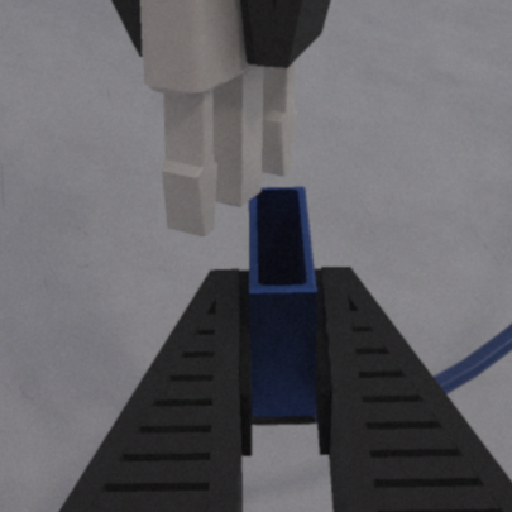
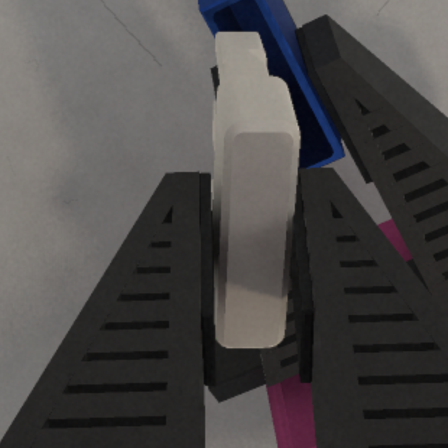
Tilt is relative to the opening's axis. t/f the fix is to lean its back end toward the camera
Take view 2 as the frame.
false
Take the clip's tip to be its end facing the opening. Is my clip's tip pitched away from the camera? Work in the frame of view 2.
Yes.
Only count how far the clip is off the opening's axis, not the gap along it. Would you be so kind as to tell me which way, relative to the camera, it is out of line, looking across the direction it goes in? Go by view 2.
Away from the camera
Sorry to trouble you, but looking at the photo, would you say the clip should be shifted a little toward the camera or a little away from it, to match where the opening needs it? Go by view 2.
toward
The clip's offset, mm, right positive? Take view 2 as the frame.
-7 mm
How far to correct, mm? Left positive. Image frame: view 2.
-7 mm
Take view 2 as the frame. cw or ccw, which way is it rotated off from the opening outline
cw
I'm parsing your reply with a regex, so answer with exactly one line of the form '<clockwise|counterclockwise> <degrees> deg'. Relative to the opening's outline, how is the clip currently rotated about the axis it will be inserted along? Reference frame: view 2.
clockwise 28 deg
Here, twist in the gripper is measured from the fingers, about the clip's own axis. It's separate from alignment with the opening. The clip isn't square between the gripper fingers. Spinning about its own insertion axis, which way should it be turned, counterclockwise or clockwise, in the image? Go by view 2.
counterclockwise
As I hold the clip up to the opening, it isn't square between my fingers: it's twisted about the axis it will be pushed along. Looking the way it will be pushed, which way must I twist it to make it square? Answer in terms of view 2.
Counterclockwise
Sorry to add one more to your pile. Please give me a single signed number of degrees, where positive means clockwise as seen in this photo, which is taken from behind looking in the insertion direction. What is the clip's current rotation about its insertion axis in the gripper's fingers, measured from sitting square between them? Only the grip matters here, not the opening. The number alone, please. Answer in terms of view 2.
4
